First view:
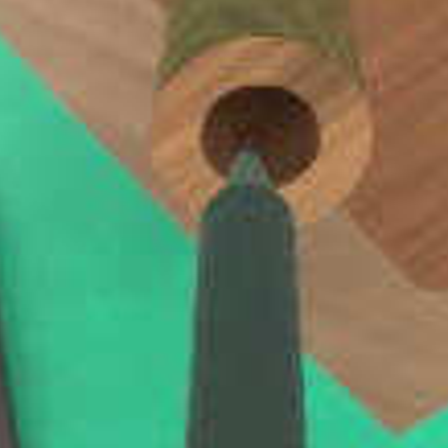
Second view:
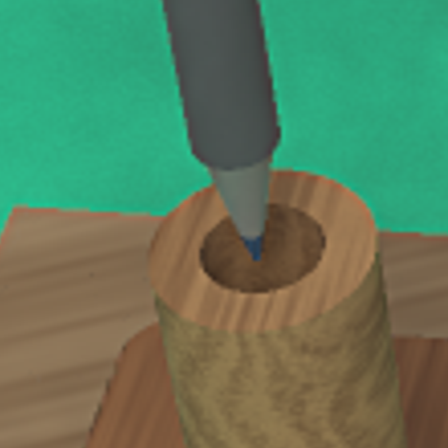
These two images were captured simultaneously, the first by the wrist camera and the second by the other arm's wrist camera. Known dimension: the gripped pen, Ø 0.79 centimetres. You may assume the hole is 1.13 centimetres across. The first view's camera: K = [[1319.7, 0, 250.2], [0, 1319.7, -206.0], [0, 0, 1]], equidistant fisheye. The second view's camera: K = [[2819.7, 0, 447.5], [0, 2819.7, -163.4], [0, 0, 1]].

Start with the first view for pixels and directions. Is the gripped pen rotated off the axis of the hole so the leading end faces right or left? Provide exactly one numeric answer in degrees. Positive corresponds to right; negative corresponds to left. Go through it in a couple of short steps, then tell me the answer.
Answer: Leading end at [247, 145]
30 mm back along its center line: [246, 335]
If it were straight, that would be at [246, 335]
The difference has a component of 0.3 px left
At about 13.79 px/mm, that's 0.3 / 13.79 = 0.0 mm
Its tail end leans asin(0.0 / 30) = 0° that way
Final answer: 0
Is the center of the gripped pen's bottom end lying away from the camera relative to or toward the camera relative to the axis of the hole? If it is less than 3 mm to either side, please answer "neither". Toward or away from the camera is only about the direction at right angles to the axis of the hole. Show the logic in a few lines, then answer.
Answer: The first view: leading end at [247, 145], hole at [260, 137]
The second view: leading end at [256, 257], hole at [262, 248]
Let g be the gap along the axis, d the offset away from the first view's camera, and s the offset to the right in the first view
s ≈ -1.2 mm
In the first view it looks 0.7 mm out along the axis: 0.47 g + 0.89 d + 0.01 s = 0.7
In the second view it looks -0.7 mm out along the axis: 0.73 g - 0.59 d + 0.35 s = -0.7
Solving: g = 0.2 mm, d = 0.7 mm
Final answer: neither
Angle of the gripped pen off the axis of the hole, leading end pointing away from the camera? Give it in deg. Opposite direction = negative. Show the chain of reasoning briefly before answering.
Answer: If it were straight, the gripped pen would be seen about 28° from end-on
It's seen about 28° from end-on
Its tail end leans 28 - 28 = 0°
Final answer: 0
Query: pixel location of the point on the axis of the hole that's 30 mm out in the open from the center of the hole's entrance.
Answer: [263, 326]
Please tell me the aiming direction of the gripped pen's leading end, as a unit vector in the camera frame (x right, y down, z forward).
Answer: [0.00, -0.22, 0.98]
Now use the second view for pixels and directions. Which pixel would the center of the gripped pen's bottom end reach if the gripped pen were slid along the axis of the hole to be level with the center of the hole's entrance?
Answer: [256, 259]
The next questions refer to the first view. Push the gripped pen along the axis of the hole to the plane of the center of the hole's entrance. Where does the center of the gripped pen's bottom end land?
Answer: [247, 145]
